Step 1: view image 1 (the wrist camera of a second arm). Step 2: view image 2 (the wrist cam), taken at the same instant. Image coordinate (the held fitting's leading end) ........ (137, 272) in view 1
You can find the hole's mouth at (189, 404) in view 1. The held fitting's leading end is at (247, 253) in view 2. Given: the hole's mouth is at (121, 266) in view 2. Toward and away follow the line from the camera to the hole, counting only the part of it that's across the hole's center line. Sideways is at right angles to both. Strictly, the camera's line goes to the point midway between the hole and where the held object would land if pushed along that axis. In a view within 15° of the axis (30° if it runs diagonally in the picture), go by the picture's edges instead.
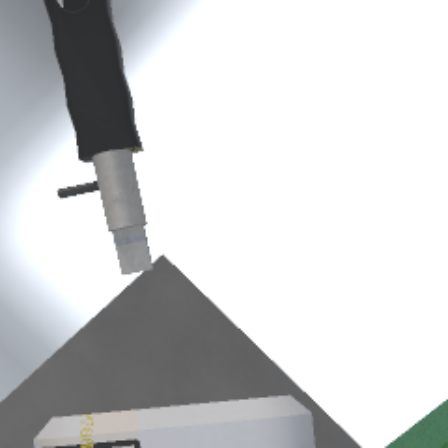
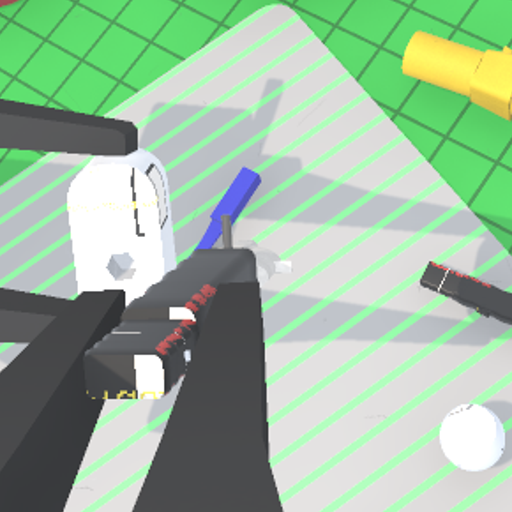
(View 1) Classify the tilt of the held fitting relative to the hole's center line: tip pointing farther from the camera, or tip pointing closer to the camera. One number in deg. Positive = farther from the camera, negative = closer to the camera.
7

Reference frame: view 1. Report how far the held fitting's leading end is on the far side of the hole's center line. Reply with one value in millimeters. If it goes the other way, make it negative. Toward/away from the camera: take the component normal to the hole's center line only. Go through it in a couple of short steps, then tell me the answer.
View 1: tip at (137, 272), hole at (189, 404)
View 2: tip at (247, 253), hole at (121, 266)
Let g be the gap along the axis, d the offset away from view 1's camera, and s the offset to the right in view 1
s ≈ -5.0 mm
In view 1 it looks 18.8 mm out along the axis: 1.0 g = 18.8
In view 2 it looks 16.2 mm across the axis (right is positive): 0.78 d + 0.63 s = 16.2
Solving: g = 18.8 mm, d = 24.8 mm
So: 24.8

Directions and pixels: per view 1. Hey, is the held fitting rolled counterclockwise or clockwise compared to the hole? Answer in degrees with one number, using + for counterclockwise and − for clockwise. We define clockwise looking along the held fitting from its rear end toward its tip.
0
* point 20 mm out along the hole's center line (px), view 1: (174, 235)
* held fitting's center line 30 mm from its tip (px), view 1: (90, 56)
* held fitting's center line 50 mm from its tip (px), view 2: (156, 343)
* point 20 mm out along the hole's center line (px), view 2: (99, 307)
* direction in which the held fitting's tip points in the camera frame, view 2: [0.22, -0.13, 0.97]
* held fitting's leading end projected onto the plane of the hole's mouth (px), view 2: (255, 220)
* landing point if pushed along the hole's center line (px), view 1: (150, 408)
